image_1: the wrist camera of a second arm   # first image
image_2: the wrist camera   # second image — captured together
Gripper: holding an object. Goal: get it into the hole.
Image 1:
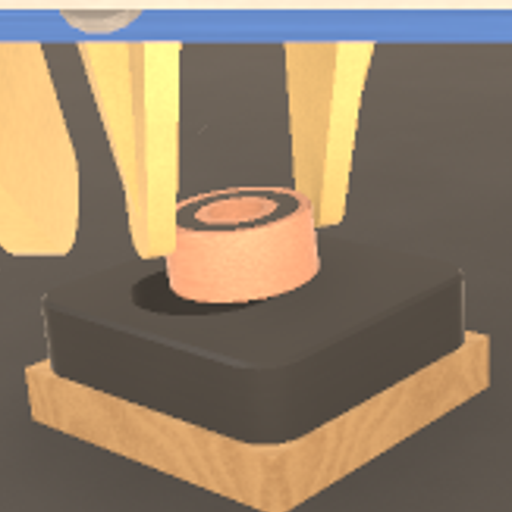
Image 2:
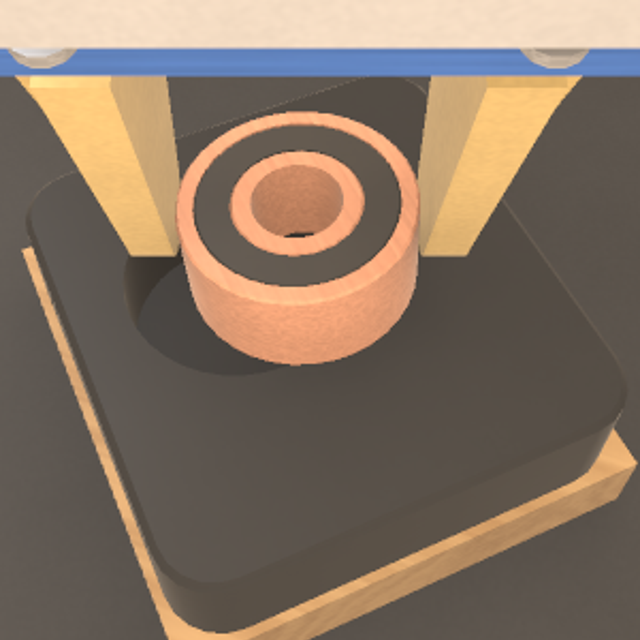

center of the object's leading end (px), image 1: (244, 273)
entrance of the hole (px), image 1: (206, 287)
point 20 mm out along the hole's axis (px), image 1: (196, 178)
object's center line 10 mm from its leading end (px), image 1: (237, 221)
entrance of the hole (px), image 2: (238, 275)
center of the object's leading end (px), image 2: (303, 266)
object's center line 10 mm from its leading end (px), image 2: (297, 213)
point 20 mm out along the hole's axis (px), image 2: (229, 162)
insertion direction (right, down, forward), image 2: [0.00, 0.57, 0.82]
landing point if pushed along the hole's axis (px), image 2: (302, 270)
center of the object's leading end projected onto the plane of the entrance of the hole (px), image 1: (245, 278)

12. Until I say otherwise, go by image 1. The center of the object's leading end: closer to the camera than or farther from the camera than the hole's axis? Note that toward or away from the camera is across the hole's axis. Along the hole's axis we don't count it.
farther

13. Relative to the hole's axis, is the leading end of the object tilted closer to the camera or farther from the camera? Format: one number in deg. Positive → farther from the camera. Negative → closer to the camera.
1

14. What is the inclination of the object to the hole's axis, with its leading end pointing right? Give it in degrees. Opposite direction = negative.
3

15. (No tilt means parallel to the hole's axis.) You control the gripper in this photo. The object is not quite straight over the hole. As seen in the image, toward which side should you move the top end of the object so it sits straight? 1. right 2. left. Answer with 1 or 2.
1

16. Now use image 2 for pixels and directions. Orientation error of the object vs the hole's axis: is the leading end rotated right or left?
right

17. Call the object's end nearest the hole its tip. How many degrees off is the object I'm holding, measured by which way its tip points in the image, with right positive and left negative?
3°
